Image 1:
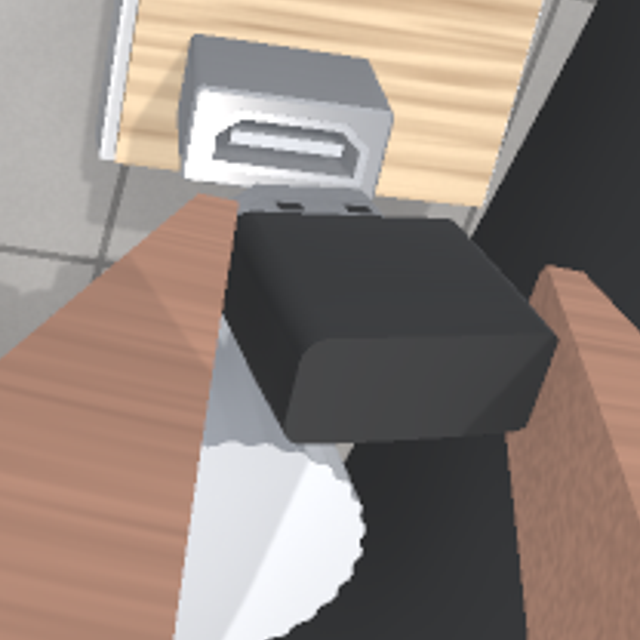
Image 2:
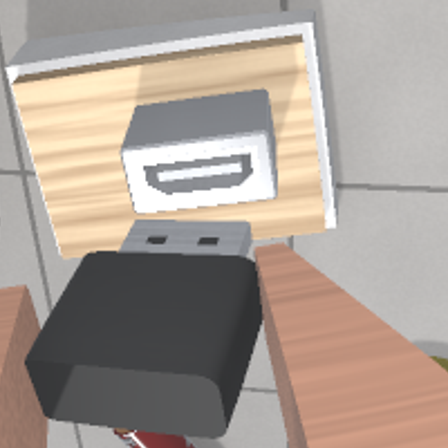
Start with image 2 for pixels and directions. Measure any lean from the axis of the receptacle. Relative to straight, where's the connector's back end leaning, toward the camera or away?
It's leaning away from the camera.
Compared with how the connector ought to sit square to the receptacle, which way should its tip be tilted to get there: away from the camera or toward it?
Away from the camera
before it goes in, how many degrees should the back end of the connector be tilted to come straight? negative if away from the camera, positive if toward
+6°
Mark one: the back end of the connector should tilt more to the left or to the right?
right
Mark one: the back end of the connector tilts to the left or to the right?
left
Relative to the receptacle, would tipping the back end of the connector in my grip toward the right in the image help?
Yes
